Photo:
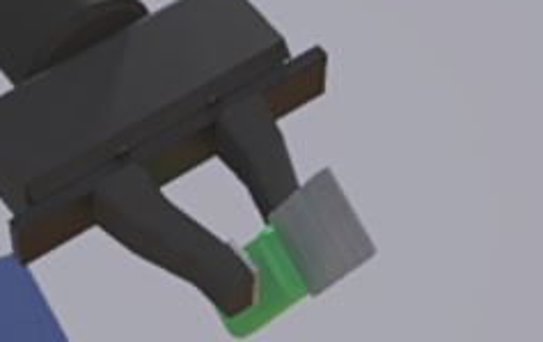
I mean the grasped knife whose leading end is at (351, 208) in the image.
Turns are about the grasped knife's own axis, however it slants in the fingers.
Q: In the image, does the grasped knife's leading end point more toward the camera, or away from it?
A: Toward

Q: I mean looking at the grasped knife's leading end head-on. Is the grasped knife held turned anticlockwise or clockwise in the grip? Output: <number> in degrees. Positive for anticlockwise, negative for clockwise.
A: -3

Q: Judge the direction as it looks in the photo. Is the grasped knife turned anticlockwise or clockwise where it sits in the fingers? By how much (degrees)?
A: Clockwise, 3°
